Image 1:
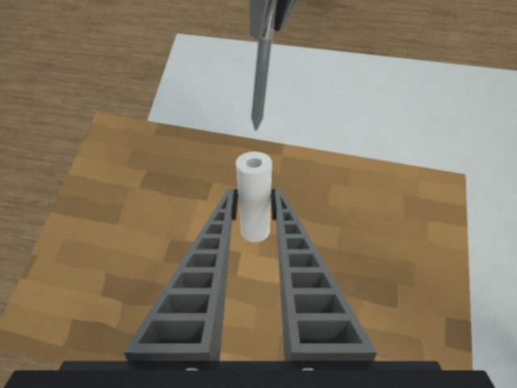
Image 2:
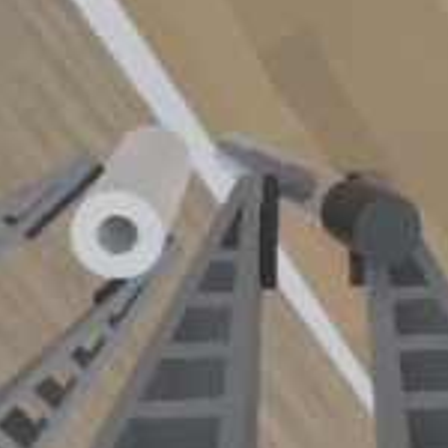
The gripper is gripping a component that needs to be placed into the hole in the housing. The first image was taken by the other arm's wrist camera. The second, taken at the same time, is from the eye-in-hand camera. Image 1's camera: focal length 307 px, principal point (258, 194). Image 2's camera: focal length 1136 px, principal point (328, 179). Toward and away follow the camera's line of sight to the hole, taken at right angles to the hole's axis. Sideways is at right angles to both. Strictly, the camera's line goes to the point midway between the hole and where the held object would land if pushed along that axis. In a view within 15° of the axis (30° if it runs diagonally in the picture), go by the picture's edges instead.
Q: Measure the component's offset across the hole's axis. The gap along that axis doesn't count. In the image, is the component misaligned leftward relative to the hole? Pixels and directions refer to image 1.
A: No
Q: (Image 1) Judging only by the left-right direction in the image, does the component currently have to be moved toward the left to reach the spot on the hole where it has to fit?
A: Yes
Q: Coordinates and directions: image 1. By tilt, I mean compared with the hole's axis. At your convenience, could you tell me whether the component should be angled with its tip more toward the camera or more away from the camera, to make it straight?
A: Away
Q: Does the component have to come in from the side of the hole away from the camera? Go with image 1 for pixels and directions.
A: Yes
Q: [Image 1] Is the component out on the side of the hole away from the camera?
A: Yes
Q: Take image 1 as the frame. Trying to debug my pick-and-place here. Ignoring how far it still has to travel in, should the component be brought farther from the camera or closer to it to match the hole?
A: Closer
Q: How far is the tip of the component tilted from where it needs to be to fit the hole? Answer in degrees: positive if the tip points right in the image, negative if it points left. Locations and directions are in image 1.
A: -6.7°
